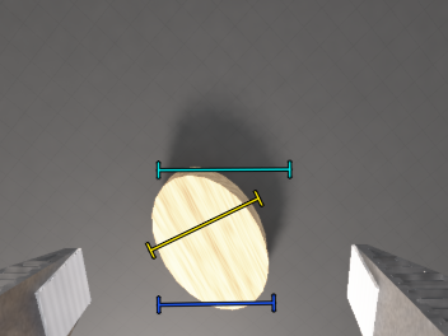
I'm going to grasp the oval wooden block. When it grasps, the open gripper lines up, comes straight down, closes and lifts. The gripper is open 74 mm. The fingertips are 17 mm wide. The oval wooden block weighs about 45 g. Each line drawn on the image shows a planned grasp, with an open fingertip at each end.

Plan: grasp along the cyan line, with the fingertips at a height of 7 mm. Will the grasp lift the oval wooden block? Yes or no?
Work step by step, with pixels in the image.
Open fingertips: (158, 170) and (289, 169)
Way in: clear.
The fingers overlap it by 11 mm from their tips.
They only catch its edge, so the first finger pushes it aside.
Answer: No
